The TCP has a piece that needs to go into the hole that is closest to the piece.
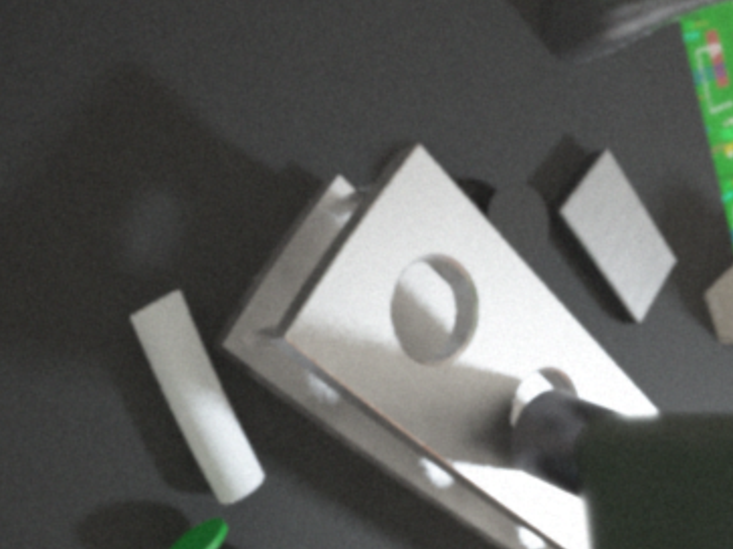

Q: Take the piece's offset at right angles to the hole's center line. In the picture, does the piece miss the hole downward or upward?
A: It misses downward in the picture.
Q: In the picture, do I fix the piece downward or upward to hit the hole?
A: Fix it upward in the picture.
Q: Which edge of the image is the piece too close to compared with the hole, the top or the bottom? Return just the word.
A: bottom
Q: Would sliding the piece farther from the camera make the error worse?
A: No
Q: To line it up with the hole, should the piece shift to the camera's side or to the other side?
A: the other side
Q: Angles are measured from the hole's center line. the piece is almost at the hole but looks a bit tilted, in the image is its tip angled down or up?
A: its tip is angled up.
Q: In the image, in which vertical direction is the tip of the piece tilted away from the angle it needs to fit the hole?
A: Up
